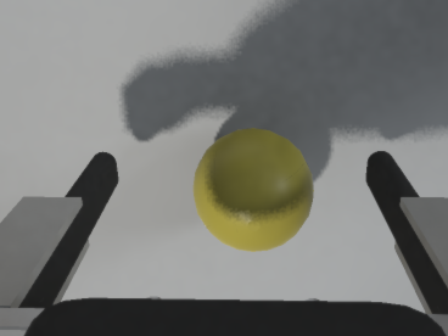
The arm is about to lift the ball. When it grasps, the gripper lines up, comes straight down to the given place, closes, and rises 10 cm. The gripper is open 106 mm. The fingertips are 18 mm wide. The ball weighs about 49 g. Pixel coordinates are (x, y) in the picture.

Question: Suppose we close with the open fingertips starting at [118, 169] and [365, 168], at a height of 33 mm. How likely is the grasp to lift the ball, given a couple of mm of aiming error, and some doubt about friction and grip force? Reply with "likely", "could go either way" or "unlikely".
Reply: could go either way
